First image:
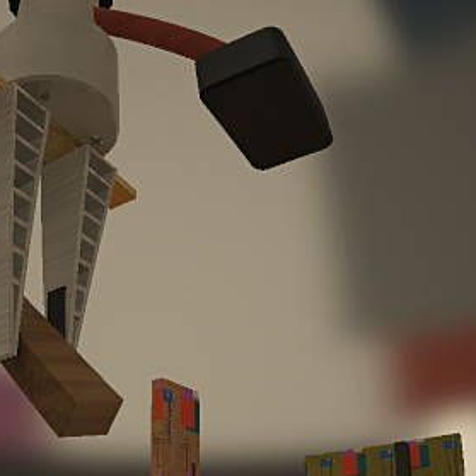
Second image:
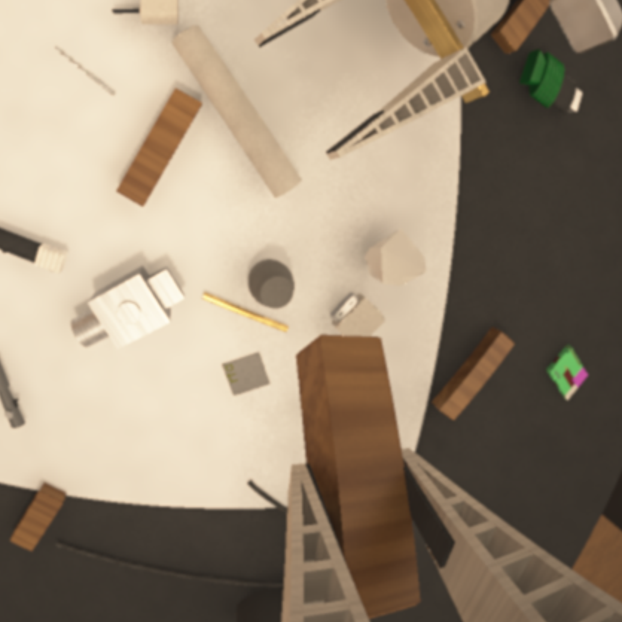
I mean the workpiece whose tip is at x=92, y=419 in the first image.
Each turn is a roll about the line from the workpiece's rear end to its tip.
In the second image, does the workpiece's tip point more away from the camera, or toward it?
away

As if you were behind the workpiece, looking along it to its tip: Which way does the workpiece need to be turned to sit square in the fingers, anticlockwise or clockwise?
anticlockwise

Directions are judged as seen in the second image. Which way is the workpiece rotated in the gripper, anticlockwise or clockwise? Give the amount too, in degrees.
17 degrees clockwise
